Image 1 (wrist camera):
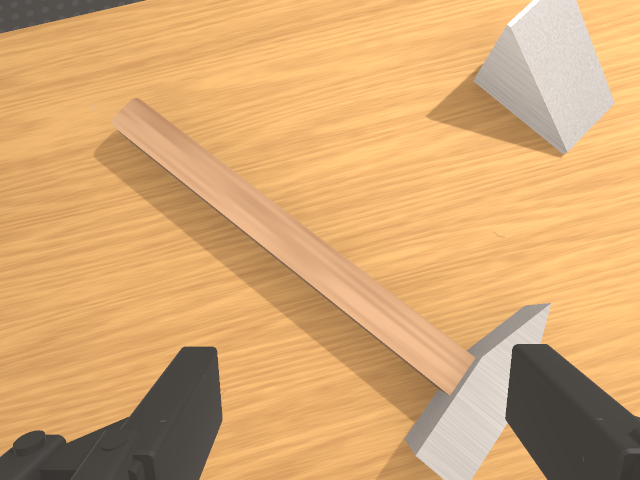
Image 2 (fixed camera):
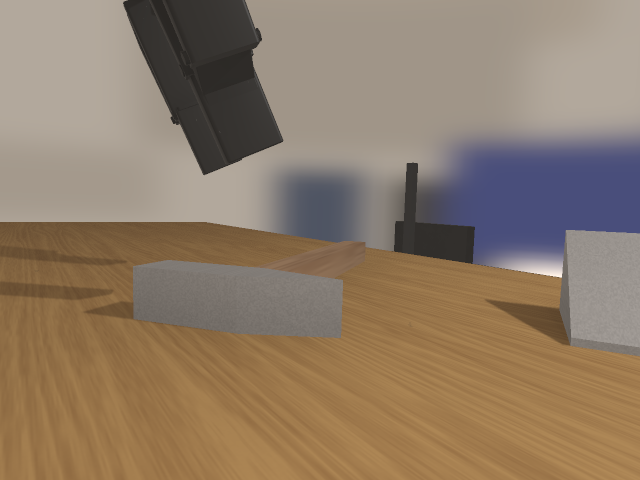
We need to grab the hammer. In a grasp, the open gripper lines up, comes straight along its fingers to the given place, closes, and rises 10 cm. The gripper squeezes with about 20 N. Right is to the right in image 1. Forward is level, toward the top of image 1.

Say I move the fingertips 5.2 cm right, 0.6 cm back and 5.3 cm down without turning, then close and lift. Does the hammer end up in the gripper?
No
